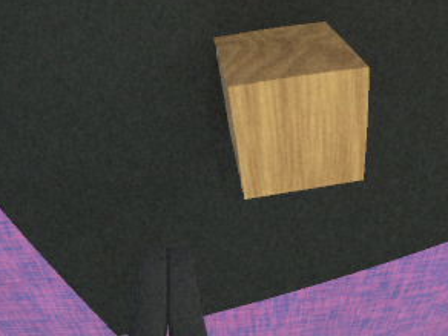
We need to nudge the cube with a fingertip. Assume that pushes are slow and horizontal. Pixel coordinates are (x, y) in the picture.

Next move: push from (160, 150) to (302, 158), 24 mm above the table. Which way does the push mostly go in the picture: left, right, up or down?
right

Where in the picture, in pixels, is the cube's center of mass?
(288, 104)

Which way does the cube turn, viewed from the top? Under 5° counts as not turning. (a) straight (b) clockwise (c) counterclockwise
c
